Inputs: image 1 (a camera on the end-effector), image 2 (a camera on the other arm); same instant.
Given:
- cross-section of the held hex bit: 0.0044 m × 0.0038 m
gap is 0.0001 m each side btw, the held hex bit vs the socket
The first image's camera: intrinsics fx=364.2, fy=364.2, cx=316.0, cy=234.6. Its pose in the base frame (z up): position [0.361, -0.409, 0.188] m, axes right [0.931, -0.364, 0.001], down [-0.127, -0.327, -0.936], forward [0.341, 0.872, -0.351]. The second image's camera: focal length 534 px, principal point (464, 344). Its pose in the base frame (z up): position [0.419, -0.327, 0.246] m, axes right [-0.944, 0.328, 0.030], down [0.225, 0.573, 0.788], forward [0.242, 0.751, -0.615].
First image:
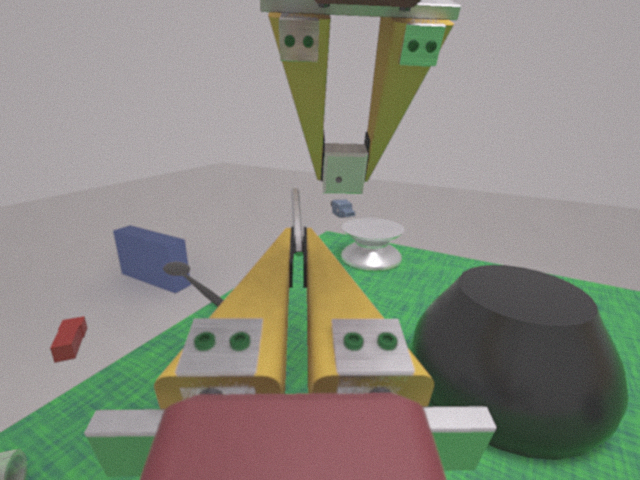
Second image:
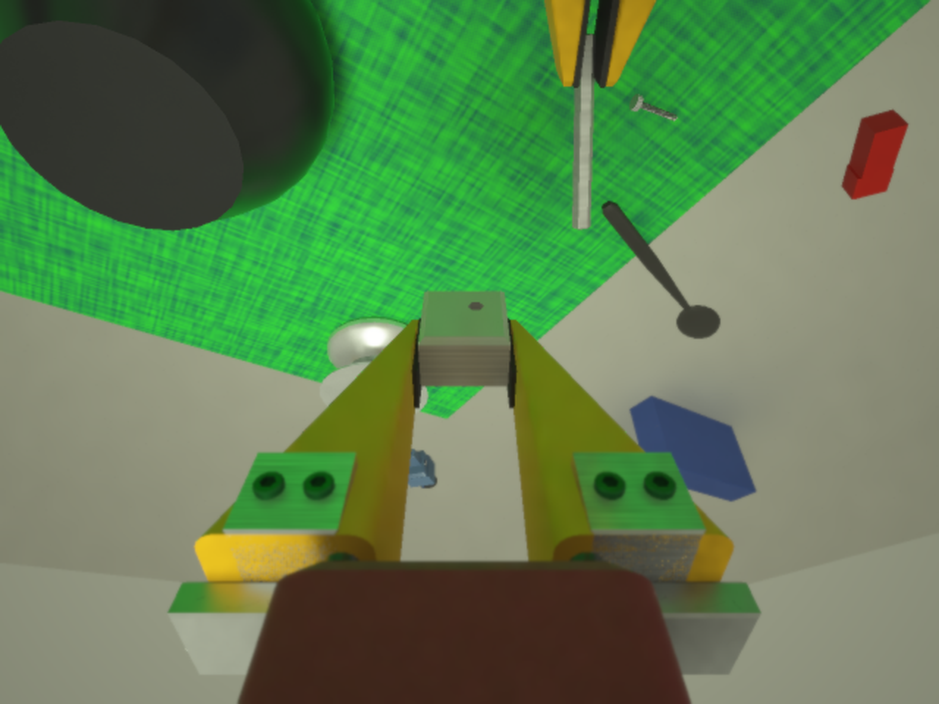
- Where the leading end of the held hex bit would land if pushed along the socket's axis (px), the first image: (295, 167)
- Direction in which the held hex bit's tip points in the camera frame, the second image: [0.06, 0.92, 0.39]
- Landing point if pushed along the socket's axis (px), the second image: (567, 320)
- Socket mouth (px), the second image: (475, 306)
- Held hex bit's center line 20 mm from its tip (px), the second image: (583, 139)
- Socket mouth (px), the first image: (338, 179)
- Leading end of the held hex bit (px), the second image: (581, 227)
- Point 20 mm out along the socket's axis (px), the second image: (476, 242)
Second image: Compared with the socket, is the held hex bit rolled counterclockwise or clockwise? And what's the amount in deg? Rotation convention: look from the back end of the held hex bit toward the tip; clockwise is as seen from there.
Hard to tell from this view: somewhere between 22.0° clockwise and 12.0° counterclockwise. A closer look or another angle would help.
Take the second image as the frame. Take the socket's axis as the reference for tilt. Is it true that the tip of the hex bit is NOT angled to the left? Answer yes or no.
yes
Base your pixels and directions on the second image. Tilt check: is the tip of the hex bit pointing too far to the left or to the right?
right
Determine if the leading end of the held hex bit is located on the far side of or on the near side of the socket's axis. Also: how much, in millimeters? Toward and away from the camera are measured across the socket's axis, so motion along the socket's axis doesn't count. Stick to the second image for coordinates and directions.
4 mm to the near side
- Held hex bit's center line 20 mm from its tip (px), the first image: (296, 219)
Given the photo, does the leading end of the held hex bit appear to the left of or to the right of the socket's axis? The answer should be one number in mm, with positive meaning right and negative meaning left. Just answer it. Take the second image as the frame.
26
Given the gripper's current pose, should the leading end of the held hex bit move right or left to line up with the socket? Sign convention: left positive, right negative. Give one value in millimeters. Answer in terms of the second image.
26
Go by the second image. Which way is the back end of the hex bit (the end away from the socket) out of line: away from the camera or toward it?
Away from the camera
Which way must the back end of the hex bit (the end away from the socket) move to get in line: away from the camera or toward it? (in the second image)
Toward it
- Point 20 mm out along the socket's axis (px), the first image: (341, 196)
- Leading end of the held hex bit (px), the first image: (295, 190)
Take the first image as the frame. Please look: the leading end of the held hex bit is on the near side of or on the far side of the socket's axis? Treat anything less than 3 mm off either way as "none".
Near side
